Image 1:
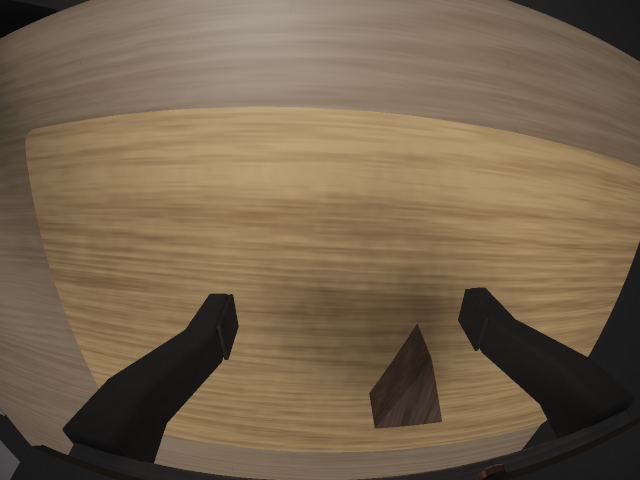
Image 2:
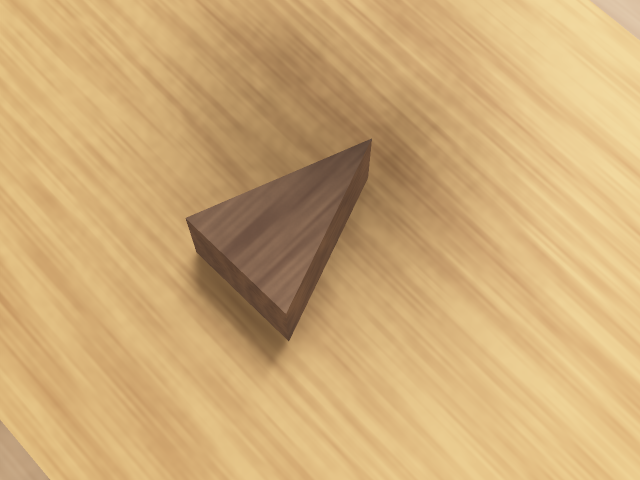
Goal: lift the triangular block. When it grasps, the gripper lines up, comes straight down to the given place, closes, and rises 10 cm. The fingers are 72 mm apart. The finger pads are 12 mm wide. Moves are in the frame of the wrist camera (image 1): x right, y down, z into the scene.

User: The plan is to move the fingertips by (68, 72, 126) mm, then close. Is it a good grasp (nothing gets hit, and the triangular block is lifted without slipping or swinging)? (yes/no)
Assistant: yes

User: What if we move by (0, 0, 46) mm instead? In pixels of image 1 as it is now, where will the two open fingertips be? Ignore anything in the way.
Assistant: (261, 289) and (420, 286)

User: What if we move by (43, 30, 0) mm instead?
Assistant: (372, 399) and (549, 372)
